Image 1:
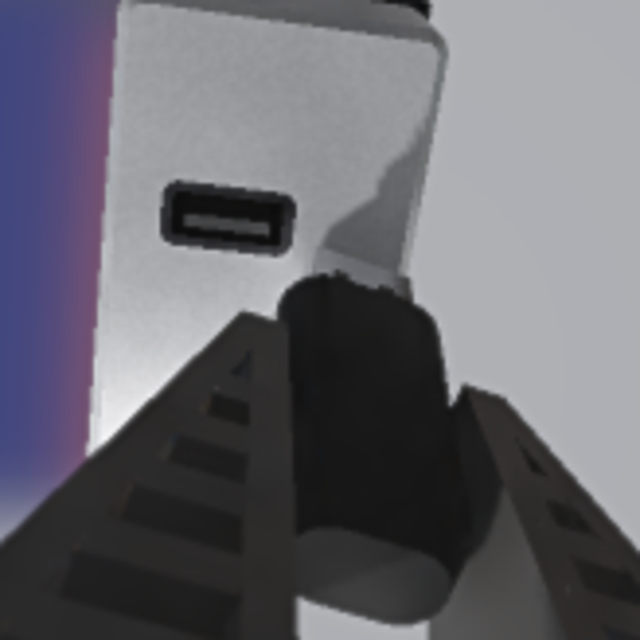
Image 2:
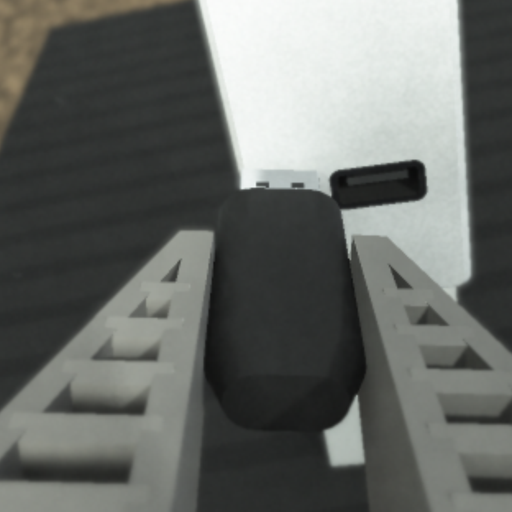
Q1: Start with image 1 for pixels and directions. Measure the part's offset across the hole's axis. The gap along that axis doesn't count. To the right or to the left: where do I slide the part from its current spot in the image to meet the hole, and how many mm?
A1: To the left, 14 mm
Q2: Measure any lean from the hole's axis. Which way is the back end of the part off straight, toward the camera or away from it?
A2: Away from the camera, by 4°.
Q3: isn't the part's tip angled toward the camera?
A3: yes
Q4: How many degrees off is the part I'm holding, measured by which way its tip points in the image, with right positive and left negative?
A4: 5°
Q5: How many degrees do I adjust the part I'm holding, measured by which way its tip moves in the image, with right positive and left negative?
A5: -5°
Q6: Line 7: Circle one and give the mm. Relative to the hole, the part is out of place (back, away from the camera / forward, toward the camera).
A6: Back, away from the camera, 8 mm
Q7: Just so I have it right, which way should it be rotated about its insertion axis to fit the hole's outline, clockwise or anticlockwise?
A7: Anticlockwise
